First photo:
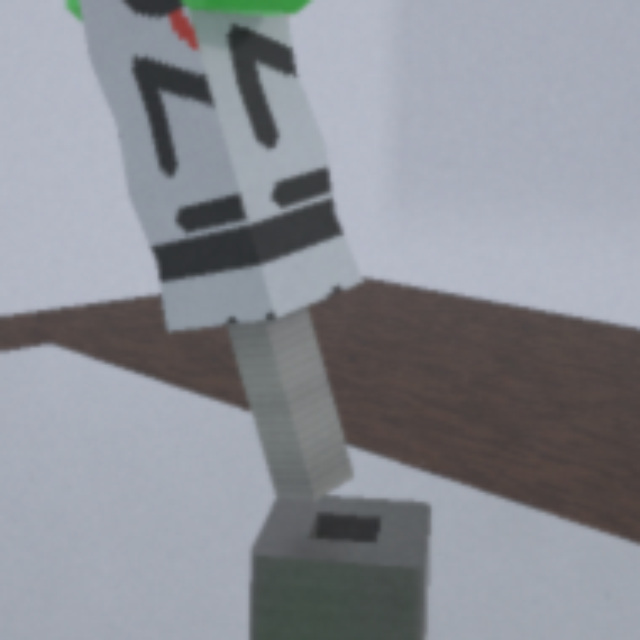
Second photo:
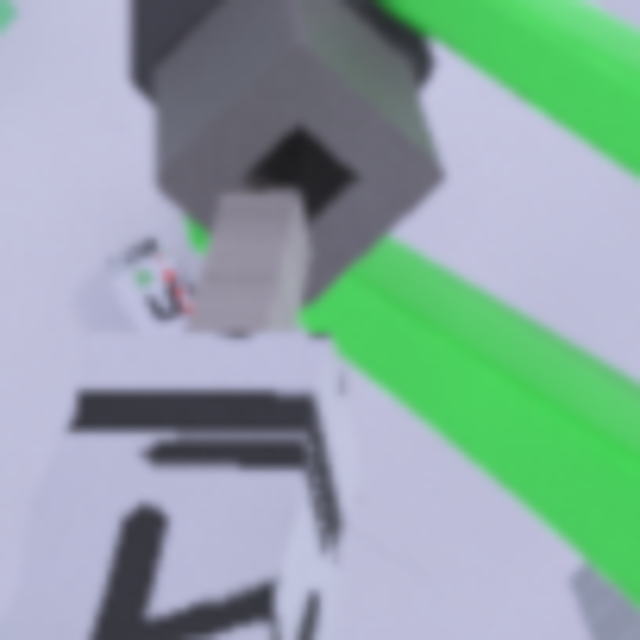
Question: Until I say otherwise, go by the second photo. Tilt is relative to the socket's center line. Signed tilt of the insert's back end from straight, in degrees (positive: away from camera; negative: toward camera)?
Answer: +10.6°

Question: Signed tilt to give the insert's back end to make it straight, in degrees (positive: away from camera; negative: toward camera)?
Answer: -10.6°

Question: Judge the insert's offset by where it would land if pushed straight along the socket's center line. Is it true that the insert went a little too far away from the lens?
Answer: Yes

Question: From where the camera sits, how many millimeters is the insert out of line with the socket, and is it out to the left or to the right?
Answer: 1.9 mm, to the left

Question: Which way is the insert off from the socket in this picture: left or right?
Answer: left

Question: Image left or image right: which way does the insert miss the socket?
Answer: Image left

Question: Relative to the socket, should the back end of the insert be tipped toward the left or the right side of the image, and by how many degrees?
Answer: Toward the right side, 13.5 degrees

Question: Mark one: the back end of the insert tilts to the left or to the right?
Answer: left

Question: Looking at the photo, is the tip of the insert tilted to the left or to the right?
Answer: To the right.
